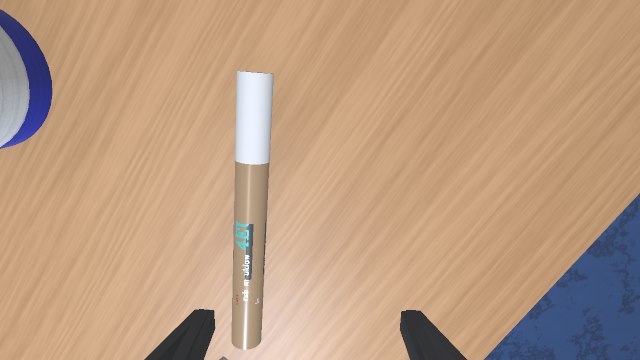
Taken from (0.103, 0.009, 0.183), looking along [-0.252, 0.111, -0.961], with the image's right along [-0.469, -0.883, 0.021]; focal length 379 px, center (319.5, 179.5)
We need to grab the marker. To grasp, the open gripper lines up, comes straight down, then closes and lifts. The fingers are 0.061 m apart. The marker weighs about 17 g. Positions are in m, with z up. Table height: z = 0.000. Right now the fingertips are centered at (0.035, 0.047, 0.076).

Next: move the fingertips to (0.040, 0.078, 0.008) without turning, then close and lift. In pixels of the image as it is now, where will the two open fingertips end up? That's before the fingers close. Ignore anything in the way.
(190, 251) and (311, 252)

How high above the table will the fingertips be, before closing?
0.008 m

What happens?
It's held firmly, and lifts cleanly.
